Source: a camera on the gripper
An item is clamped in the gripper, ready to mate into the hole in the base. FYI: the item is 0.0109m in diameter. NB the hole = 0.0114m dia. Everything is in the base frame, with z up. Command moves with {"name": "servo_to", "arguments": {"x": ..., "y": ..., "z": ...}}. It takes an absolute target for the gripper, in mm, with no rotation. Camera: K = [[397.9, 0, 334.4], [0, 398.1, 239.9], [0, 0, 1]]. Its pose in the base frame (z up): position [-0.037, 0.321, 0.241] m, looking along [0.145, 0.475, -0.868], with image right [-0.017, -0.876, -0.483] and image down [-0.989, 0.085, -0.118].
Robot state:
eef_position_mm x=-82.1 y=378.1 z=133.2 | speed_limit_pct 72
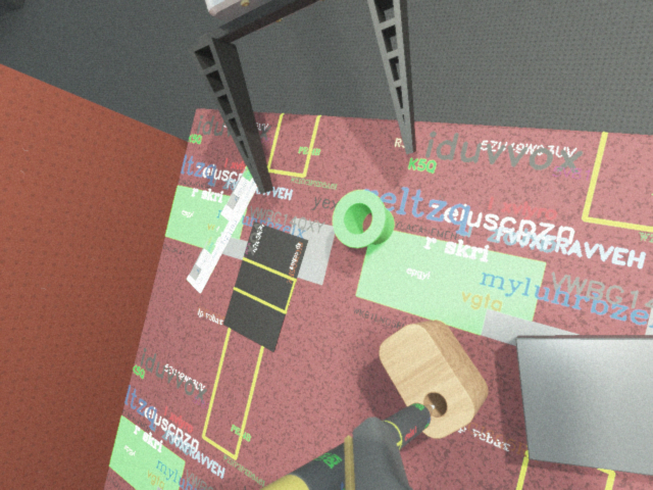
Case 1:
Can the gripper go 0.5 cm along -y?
{"name": "servo_to", "arguments": {"x": -82.1, "y": 373.1, "z": 133.2}}
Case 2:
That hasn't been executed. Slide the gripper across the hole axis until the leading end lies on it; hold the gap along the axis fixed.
{"name": "servo_to", "arguments": {"x": -82.0, "y": 377.9, "z": 133.2}}
